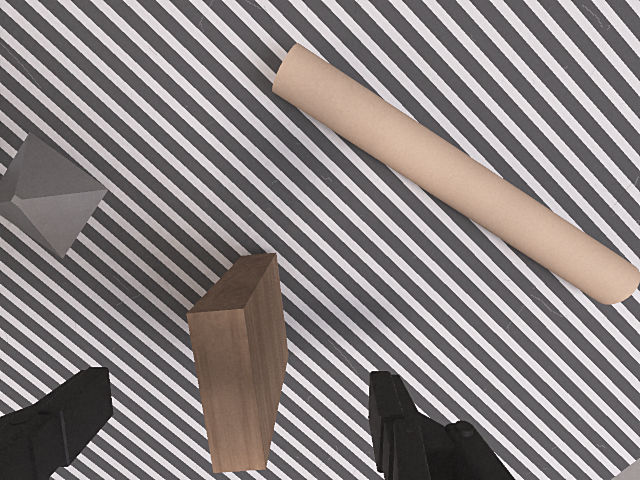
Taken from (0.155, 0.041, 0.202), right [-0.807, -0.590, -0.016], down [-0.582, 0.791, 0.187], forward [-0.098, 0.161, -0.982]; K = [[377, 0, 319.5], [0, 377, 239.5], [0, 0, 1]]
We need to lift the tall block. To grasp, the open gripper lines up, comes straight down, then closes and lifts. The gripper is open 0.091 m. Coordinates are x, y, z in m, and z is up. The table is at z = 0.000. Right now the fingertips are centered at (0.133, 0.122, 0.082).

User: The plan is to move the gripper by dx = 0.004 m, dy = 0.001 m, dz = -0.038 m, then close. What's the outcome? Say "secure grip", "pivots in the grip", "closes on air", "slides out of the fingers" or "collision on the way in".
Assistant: secure grip
